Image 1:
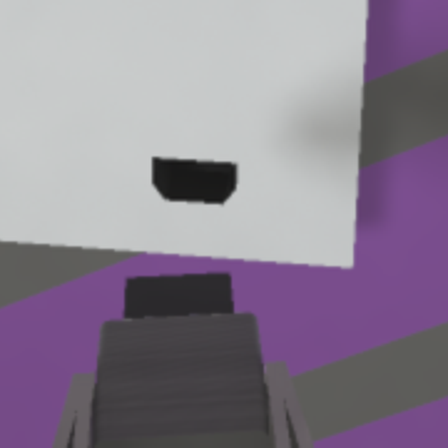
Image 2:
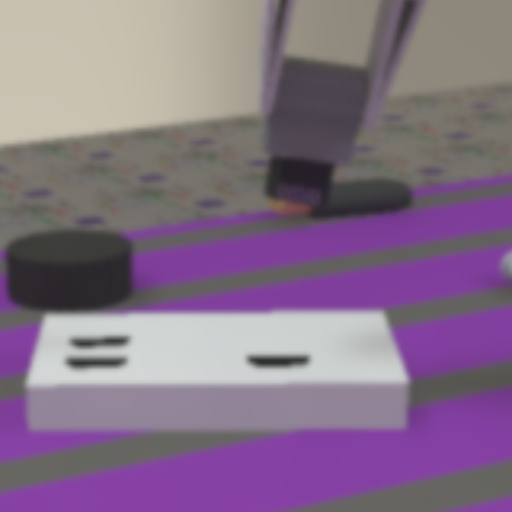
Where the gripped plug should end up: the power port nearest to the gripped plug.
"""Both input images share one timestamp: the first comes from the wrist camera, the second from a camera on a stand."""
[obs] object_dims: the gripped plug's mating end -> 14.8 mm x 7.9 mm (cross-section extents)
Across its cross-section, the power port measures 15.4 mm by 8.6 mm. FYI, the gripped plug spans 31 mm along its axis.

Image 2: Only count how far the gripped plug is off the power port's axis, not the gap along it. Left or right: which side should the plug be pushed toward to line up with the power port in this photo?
left

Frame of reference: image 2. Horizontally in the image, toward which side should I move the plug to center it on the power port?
The left.

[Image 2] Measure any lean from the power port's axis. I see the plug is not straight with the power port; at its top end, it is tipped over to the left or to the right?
It is tipped to the right.

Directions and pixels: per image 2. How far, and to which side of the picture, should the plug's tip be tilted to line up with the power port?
10° to the right

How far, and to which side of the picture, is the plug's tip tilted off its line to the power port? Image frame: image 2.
10° to the left

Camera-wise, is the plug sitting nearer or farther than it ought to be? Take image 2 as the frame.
farther

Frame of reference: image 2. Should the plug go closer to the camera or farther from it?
Closer
